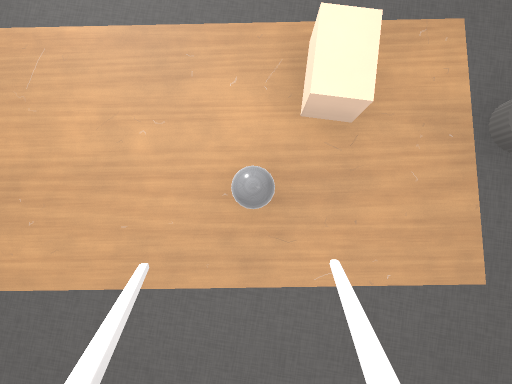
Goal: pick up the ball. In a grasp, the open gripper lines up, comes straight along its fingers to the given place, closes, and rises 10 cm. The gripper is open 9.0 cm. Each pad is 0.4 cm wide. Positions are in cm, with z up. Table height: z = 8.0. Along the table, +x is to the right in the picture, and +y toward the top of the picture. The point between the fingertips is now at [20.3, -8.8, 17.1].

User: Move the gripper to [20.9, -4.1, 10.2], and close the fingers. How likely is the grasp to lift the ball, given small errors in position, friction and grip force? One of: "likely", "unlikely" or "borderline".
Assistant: likely

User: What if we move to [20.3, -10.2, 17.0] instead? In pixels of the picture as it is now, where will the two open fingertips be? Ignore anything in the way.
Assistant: [148, 293] and [330, 289]

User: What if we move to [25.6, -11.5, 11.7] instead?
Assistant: [257, 291] and [389, 289]

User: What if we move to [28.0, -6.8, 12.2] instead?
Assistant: [291, 222] and [426, 220]

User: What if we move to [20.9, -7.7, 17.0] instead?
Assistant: [161, 243] and [341, 240]

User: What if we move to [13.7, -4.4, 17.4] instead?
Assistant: [18, 175] and [198, 172]

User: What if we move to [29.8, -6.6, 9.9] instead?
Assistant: [311, 219] and [431, 217]

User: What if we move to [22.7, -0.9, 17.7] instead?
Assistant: [198, 106] and [379, 102]
